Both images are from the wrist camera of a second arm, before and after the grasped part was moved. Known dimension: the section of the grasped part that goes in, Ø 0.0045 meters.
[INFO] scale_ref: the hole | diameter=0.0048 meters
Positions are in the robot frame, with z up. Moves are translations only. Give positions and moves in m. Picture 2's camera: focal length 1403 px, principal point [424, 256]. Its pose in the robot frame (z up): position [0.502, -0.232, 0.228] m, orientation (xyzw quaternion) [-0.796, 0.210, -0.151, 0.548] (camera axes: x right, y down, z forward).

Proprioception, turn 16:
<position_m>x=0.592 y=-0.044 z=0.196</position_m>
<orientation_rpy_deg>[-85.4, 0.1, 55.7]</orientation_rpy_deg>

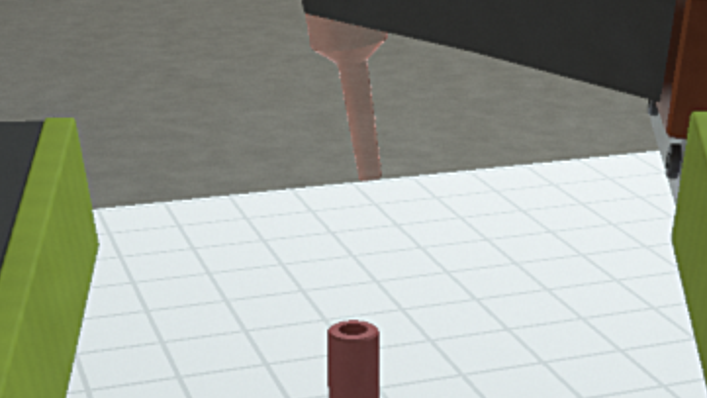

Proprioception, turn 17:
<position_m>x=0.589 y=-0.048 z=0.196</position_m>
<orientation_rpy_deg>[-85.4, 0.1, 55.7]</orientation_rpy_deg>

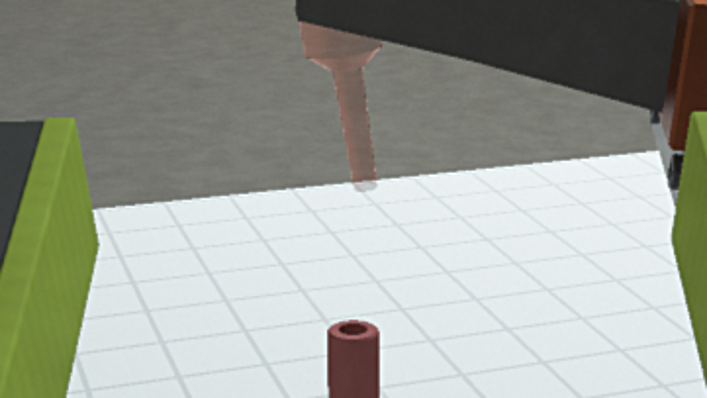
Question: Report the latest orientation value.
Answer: [-85.4, 0.1, 55.7]
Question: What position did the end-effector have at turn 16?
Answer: x=0.592 y=-0.044 z=0.196
